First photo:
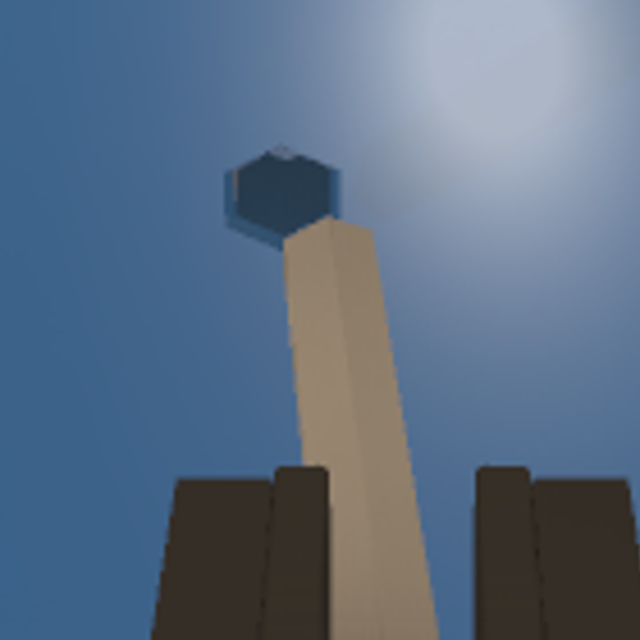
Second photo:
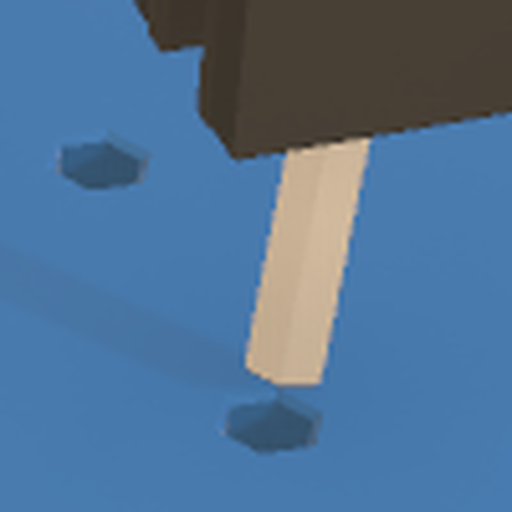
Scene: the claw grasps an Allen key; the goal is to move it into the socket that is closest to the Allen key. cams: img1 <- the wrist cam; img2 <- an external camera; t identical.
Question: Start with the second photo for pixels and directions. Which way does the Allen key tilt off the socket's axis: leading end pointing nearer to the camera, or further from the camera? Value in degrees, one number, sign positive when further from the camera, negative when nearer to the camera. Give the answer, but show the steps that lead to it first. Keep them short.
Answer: If it were straight, the Allen key would be seen about 55° from end-on
It's seen about 64° from end-on
Its tail end leans 64 - 55 = 9° further from the camera, so its leading end points nearer to the camera
Final answer: -9

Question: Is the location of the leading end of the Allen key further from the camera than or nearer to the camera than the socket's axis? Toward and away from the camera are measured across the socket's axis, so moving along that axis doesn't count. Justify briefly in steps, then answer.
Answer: The second photo: leading end at x=283, y=370, socket at x=269, y=421
The first photo: leading end at x=327, y=248, socket at x=282, y=198
Let g be the gap along the axis, d the offset away from the second photo's camera, and s the offset to the right in the second photo
s ≈ 0.5 mm
In the second photo it looks 3.4 mm out along the axis: 0.82 g + 0.57 d = 3.4
In the first photo it looks 2.6 mm across the axis (right is positive): 0.92 d - 0.4 s = 2.6
Solving: g = 2.0 mm, d = 3.0 mm
Final answer: Further

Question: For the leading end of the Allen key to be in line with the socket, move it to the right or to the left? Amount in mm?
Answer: Left, 0.5 mm
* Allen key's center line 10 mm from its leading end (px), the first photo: x=348, y=411
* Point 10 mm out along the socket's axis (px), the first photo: x=277, y=339
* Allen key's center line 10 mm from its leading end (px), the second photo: x=311, y=232
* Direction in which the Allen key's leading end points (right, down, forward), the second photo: [-0.17, 0.89, 0.42]
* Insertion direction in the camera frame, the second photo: [-0.10, 0.83, 0.55]
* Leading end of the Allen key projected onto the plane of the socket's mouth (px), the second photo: x=280, y=395
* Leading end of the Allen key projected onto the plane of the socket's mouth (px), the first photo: x=327, y=222

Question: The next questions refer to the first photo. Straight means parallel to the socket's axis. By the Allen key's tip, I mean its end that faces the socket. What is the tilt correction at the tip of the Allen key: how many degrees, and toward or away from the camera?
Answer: 7° away from the camera

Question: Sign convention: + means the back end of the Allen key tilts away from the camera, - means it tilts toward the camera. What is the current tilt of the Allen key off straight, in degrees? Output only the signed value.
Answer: +7
